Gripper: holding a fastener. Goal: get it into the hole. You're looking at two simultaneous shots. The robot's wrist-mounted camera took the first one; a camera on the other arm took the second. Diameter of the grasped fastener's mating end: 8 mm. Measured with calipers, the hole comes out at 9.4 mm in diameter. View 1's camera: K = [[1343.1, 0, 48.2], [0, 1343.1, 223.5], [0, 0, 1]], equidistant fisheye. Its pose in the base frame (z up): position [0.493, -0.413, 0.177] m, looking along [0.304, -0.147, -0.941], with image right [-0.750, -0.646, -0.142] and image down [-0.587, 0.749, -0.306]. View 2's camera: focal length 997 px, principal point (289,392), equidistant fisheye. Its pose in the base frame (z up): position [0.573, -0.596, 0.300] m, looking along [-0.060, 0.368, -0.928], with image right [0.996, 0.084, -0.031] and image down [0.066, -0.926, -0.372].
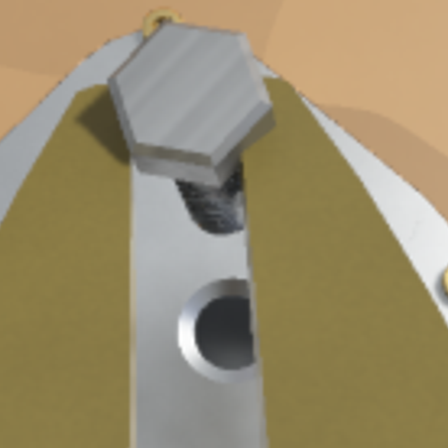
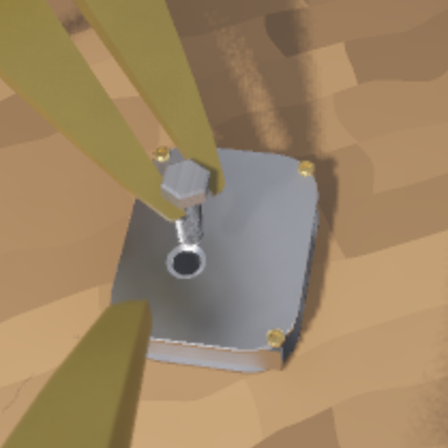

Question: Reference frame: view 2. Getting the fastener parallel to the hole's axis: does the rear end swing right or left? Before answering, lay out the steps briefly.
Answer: Lower end at (190,236)
20 mm back along its center line: (186,197)
If it were straight, that would be at (181,200)
The difference has a component of 5.5 px right
At about 3.54 px/mm, that's 5.5 / 3.54 = 1.6 mm
Its rear end leans asin(1.6 / 20) = 5° that way, so its lower end points left
=> left
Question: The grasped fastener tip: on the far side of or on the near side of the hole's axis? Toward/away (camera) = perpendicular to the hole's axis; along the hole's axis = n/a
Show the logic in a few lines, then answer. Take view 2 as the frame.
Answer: View 2: lower end at (190,236), hole at (186,261)
View 1: lower end at (223,201), hole at (231,330)
Let g be the gap along the axis, d the offset away from view 2's camera, and s the offset to the right in view 2
s ≈ 3.0 mm
In view 2 it looks 7.0 mm out along the axis: 0.51 g + 0.86 d - 0.01 s = 7.0
In view 1 it looks 13.4 mm out along the axis: 0.23 g - 0.9 d + 0.36 s = 13.4
Solving: g = 25.8 mm, d = -7.1 mm
=> near side
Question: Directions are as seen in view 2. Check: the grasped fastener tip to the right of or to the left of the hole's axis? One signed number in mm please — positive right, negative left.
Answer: +3.0
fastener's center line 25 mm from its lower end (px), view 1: (193,109)
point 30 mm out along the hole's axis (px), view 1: (228,260)
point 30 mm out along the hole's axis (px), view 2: (174,212)
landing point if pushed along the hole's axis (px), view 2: (199,277)
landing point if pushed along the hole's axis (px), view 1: (227,269)
